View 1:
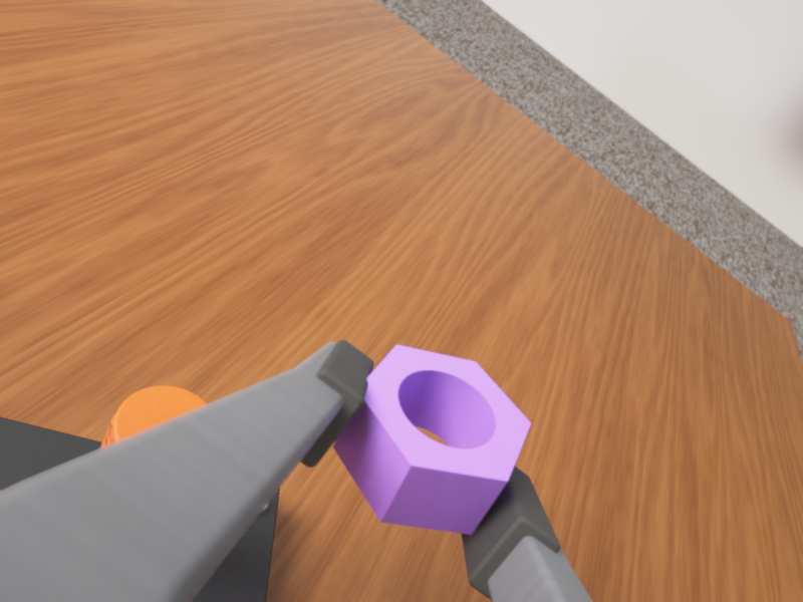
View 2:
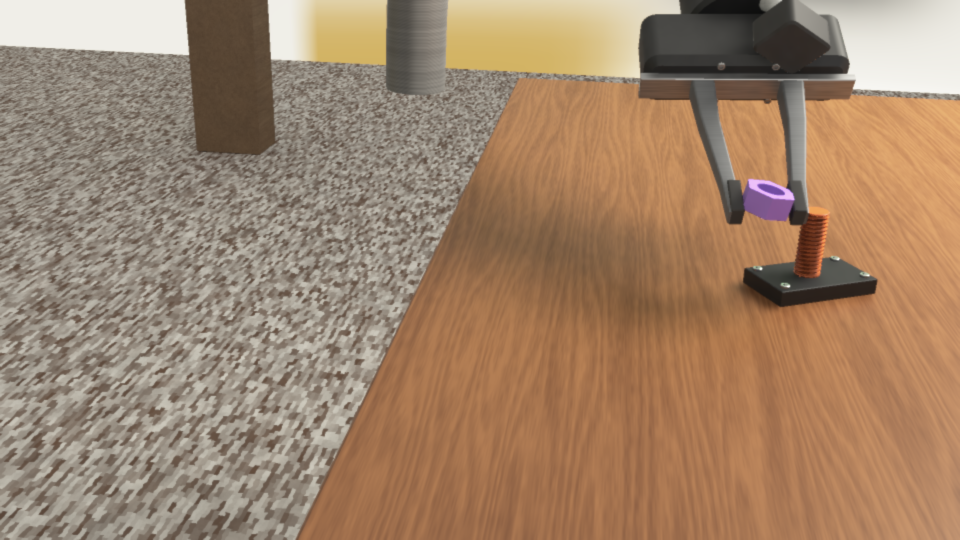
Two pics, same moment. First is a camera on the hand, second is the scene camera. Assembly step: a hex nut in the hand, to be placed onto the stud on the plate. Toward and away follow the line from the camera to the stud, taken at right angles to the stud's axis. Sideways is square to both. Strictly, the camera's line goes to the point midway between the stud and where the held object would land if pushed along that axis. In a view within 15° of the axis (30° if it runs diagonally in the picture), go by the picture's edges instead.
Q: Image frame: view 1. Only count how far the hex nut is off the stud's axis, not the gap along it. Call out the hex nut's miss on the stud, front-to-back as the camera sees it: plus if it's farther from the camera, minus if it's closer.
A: +21 mm
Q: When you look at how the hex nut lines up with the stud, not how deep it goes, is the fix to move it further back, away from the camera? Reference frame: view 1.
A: No
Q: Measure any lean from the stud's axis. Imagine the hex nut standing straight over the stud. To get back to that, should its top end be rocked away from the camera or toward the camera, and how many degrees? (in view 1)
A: Toward the camera, 2.5 degrees.
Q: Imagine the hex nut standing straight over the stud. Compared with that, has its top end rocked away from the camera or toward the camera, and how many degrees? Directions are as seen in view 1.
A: Away from the camera, 2.5 degrees.
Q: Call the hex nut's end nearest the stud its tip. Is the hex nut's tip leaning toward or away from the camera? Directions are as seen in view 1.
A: It's leaning toward the camera.
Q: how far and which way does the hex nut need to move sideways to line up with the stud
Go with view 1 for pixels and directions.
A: 34 mm left
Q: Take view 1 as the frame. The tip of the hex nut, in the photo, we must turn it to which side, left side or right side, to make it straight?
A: left
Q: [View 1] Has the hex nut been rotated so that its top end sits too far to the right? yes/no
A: no
